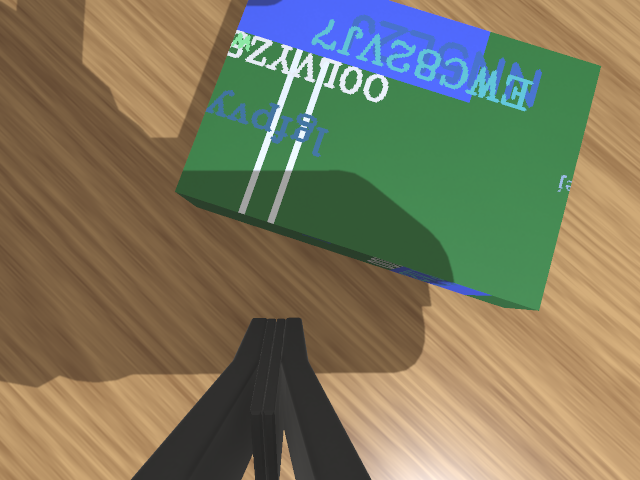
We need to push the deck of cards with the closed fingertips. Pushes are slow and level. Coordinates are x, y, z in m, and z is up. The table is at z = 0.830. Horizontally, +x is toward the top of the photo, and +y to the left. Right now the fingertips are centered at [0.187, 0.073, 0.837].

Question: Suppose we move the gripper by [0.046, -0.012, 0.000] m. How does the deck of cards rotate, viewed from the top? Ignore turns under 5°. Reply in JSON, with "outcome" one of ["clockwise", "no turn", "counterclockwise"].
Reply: {"outcome": "clockwise"}

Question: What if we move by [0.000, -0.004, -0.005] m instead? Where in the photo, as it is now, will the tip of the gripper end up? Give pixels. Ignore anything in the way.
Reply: [293, 349]
